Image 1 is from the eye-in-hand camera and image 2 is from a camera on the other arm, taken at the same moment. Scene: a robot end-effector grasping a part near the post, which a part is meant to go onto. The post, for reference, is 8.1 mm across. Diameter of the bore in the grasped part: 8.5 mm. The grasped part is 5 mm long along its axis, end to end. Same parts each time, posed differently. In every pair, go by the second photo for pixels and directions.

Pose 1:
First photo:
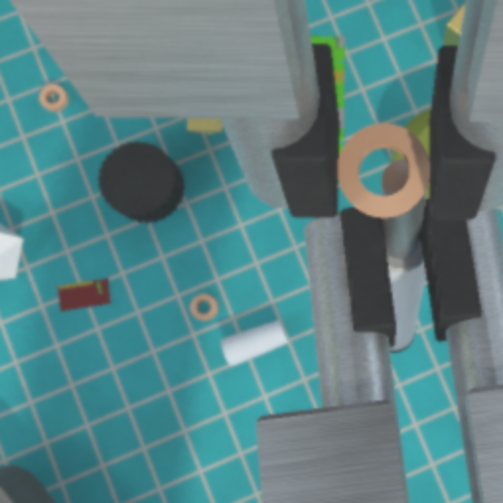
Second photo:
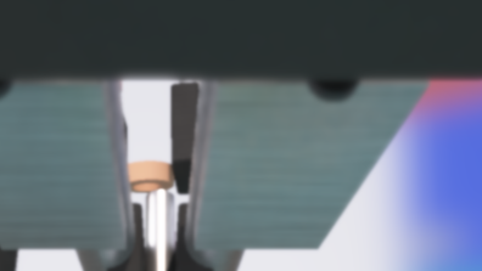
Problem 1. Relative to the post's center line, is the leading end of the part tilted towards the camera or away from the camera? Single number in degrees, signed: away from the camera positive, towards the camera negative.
17
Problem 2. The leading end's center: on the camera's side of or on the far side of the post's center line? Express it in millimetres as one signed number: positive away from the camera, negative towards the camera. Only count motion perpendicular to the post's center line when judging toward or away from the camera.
0.5
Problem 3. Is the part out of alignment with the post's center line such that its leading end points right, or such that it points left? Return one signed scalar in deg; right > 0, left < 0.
3
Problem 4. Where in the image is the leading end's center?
[147, 187]
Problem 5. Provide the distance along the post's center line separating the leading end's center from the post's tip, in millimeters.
3.4 mm

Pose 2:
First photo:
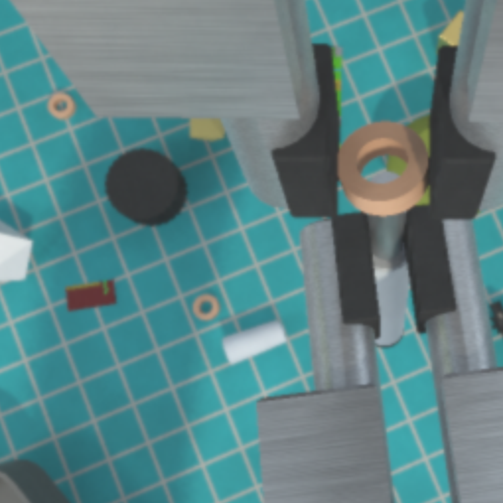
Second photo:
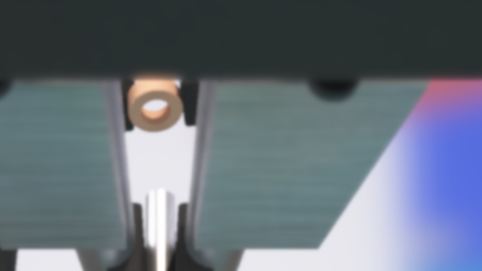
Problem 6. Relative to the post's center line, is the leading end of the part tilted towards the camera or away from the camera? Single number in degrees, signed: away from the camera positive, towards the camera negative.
-9
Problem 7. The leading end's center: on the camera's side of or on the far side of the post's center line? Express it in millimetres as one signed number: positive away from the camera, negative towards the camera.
-6.2
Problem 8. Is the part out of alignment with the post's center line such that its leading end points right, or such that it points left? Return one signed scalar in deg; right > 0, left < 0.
6
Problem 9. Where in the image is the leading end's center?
[156, 112]
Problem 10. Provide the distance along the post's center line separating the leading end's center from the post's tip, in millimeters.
22.5 mm

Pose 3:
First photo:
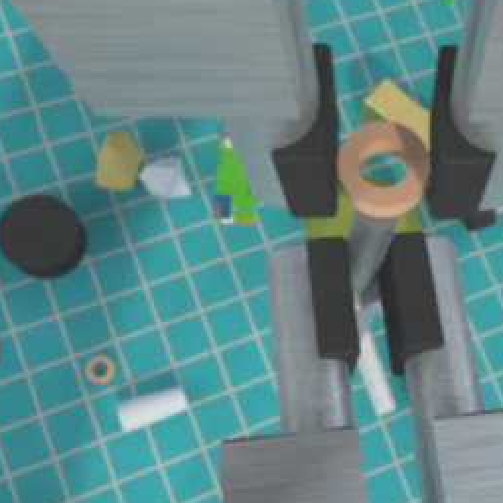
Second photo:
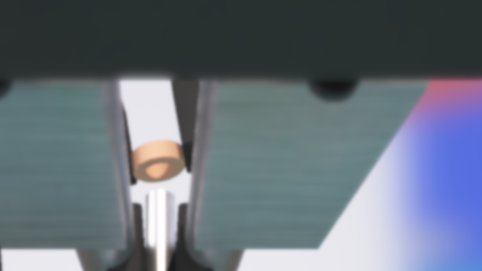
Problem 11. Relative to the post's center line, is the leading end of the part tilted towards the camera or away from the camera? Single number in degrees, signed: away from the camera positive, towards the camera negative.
5
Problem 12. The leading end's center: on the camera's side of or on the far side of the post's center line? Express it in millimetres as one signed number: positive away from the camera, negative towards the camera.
1.8
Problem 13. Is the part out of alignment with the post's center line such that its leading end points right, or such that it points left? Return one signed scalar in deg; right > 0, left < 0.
9
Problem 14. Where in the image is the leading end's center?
[159, 170]
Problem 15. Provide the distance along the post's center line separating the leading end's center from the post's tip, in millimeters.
9.4 mm

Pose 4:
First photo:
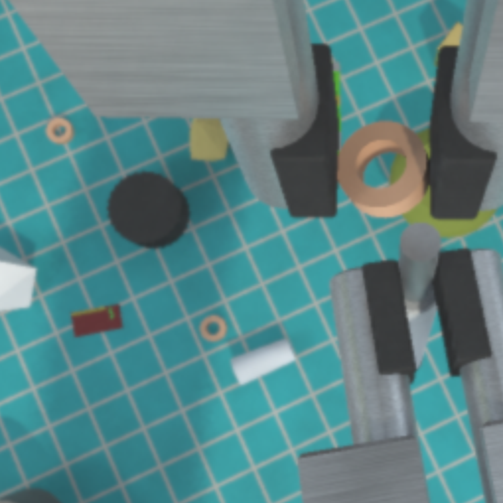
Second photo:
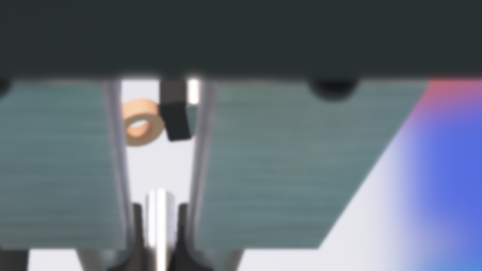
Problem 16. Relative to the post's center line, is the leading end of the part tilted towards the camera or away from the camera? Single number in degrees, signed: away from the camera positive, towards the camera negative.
-3
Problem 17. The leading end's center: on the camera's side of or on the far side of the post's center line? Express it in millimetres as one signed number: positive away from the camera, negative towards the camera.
5.1
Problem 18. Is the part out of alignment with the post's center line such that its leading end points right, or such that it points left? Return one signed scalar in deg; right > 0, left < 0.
13
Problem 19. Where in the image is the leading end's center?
[140, 131]
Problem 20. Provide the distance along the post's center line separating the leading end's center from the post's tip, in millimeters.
24.6 mm
